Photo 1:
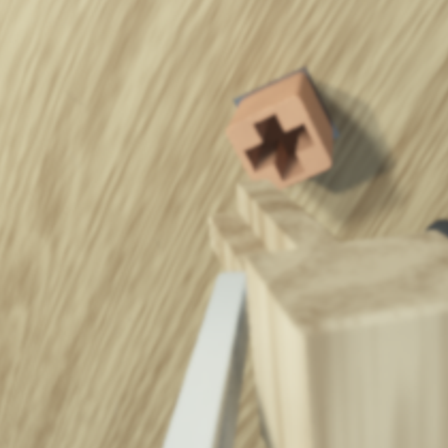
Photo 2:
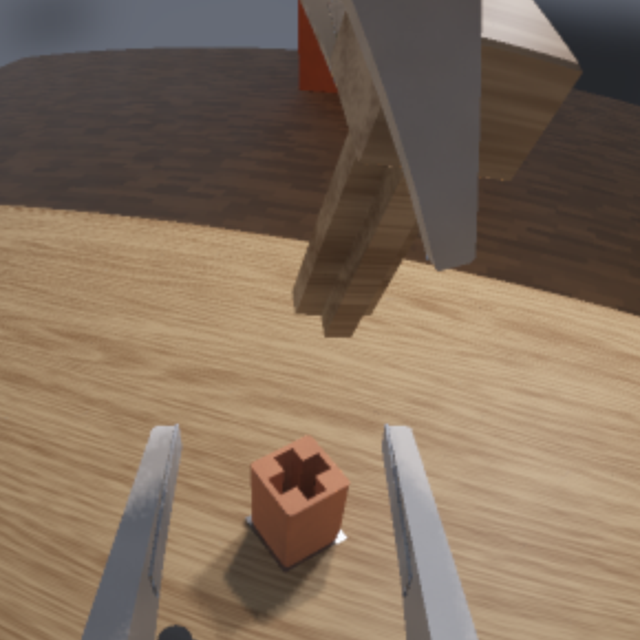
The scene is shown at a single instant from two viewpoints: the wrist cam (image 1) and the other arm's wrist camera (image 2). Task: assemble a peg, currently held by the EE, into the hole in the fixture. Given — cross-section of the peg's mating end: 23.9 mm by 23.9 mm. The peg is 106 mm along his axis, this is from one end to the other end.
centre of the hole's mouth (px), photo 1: (279, 148)
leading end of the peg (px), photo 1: (255, 225)
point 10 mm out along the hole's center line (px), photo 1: (277, 156)
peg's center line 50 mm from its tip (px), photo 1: (307, 288)
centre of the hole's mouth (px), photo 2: (299, 473)
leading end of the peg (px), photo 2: (331, 303)
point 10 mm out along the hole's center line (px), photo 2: (301, 458)
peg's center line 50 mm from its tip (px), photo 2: (383, 191)
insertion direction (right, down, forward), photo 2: [-0.03, 0.65, 0.76]
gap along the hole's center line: 88 mm
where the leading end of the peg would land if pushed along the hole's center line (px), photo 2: (313, 472)
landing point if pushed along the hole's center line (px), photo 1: (279, 133)

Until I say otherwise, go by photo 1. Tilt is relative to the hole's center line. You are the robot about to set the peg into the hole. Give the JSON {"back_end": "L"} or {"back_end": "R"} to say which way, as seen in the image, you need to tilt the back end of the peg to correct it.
{"back_end": "L"}

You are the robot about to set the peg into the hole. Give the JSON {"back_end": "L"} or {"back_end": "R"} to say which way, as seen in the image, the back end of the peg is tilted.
{"back_end": "R"}

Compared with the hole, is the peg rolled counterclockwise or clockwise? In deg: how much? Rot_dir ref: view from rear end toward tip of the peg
clockwise, 24.2°

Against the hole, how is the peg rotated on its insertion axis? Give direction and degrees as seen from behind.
Clockwise 24.2°

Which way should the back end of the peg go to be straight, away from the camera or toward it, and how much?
Away from the camera, 11.7 degrees.

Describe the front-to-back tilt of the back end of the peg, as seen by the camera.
Leaning toward the camera

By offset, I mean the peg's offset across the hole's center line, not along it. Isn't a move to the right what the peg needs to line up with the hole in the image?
Yes

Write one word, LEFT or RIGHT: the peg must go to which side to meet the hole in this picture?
RIGHT

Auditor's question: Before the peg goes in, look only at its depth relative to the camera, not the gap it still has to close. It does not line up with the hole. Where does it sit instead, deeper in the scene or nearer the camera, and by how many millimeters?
Nearer the camera, 6 mm

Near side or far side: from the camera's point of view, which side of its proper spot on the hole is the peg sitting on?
Near side

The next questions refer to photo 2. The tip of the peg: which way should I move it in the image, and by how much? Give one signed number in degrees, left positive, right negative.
-10.8°

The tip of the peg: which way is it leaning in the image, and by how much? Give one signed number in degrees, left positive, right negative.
10.8°
